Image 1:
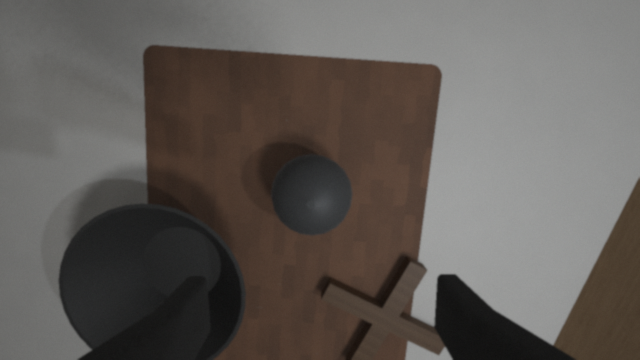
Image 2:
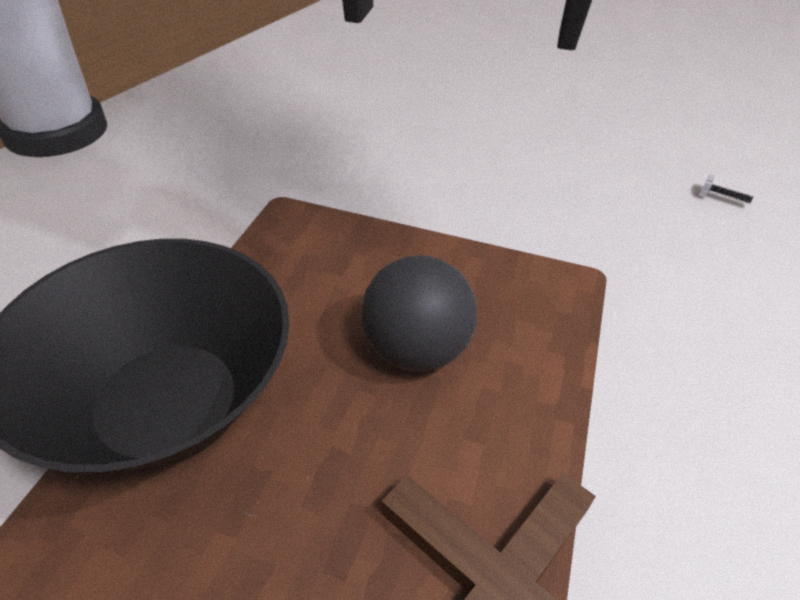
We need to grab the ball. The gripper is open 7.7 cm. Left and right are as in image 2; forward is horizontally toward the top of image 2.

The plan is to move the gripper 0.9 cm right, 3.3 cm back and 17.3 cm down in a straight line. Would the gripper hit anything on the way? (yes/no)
yes
